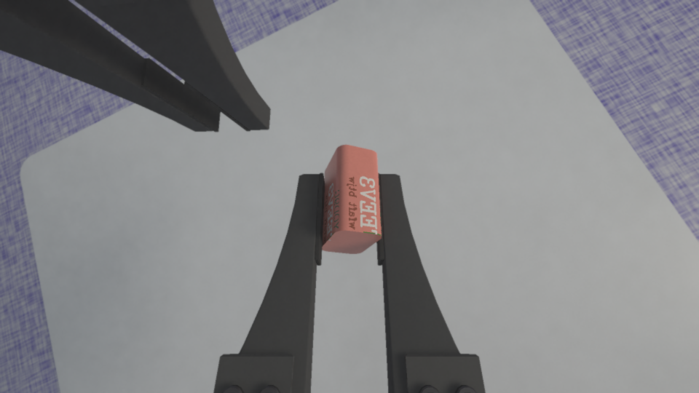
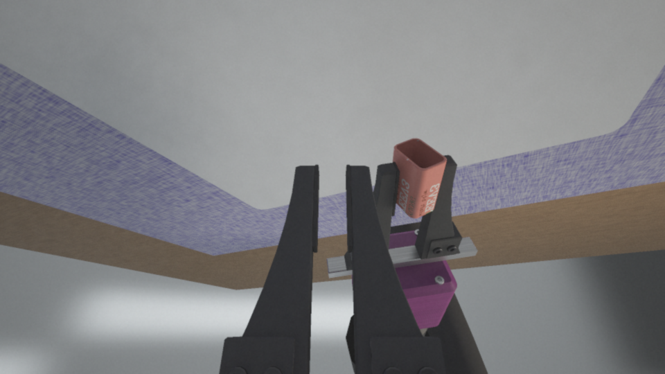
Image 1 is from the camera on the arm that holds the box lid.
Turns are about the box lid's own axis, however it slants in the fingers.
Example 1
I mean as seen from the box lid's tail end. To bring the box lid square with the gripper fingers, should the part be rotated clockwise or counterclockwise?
Counterclockwise

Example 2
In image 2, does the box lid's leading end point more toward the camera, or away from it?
Toward

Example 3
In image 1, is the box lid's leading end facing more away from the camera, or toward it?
Away
